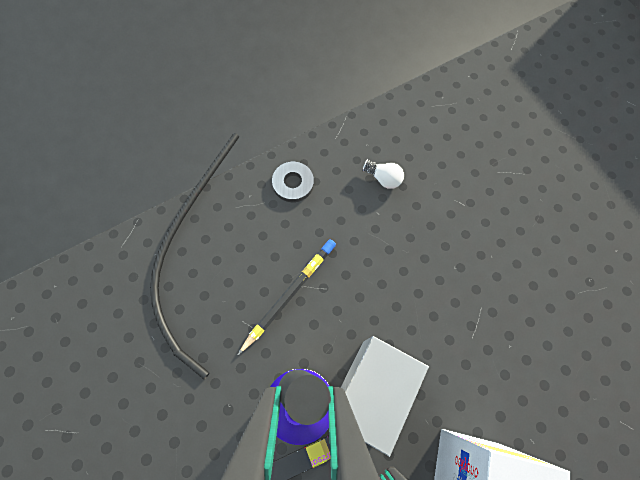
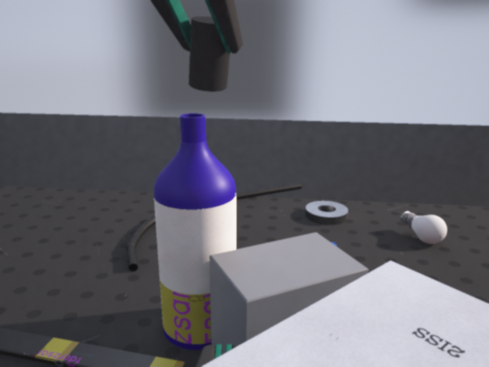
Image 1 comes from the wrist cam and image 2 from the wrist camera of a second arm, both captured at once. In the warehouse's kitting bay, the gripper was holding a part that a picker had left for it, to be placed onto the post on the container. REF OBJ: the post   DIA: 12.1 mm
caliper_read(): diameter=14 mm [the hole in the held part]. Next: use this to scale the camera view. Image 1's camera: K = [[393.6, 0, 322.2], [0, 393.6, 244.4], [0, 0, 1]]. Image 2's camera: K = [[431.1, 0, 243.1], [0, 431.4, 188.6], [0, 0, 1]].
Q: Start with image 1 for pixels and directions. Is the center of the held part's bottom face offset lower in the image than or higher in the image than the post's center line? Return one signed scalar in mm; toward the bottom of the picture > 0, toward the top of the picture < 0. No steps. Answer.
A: -10.9
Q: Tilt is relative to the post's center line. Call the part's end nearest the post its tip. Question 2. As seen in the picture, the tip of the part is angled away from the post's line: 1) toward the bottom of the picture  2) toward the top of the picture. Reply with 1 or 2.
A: 2
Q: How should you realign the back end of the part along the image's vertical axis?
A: Tilt it up
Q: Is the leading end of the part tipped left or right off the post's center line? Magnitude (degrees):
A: Left, 10°
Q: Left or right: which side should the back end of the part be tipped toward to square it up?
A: Left
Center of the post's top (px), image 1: [297, 412]
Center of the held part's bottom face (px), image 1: [297, 390]
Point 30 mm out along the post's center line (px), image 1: [294, 419]
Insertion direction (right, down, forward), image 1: [-0.02, 0.31, 0.95]
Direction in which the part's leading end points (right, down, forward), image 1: [-0.20, 0.23, 0.95]
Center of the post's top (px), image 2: [192, 115]
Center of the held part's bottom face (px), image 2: [207, 85]
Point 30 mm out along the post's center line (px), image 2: [190, 49]
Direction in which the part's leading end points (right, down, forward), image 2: [-0.11, 0.86, 0.50]
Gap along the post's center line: 12.9 mm
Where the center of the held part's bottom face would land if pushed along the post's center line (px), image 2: [208, 112]
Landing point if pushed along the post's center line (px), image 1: [298, 388]
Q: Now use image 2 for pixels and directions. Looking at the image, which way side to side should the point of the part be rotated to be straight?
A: Right
